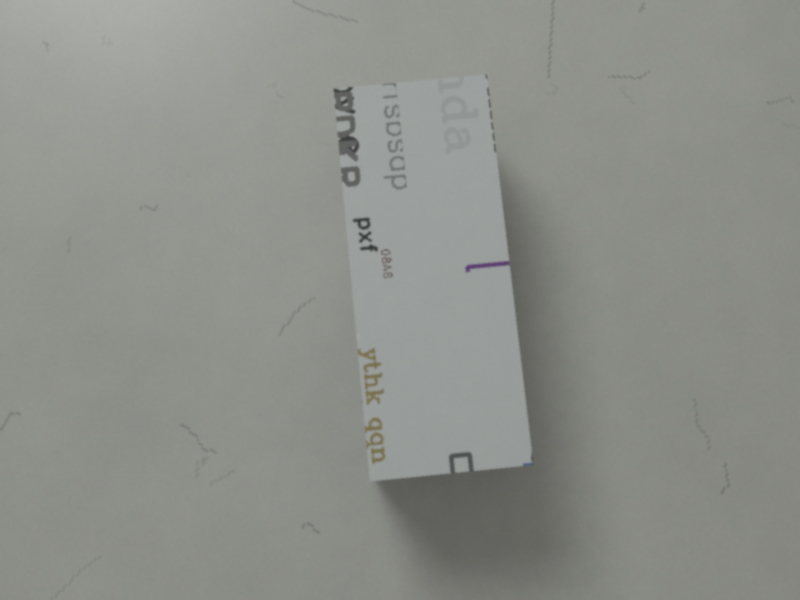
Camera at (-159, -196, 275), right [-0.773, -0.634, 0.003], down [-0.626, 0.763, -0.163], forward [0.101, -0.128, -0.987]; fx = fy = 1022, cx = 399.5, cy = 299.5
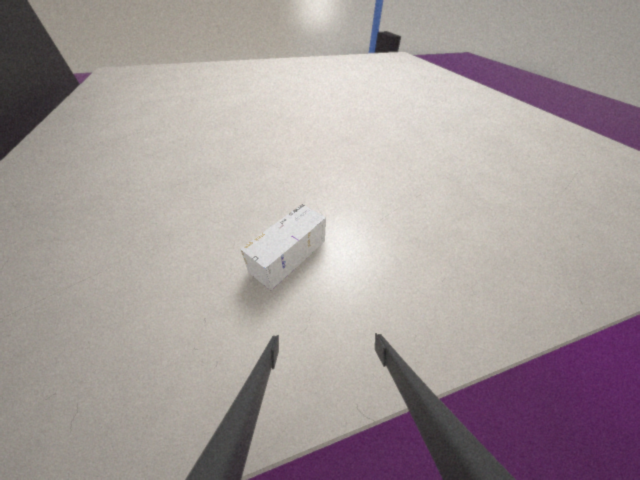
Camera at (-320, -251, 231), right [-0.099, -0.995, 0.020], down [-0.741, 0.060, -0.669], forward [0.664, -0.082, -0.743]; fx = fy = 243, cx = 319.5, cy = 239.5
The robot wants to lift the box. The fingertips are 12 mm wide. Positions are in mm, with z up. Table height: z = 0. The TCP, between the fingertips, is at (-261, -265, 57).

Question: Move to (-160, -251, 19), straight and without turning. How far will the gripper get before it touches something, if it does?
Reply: About 80 mm

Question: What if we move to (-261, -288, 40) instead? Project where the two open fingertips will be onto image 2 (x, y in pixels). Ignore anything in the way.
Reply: (311, 348) and (398, 346)

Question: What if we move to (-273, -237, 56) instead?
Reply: (234, 366) and (336, 364)

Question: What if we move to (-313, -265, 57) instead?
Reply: (277, 440) and (397, 436)

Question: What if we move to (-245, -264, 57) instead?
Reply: (276, 321) and (367, 320)
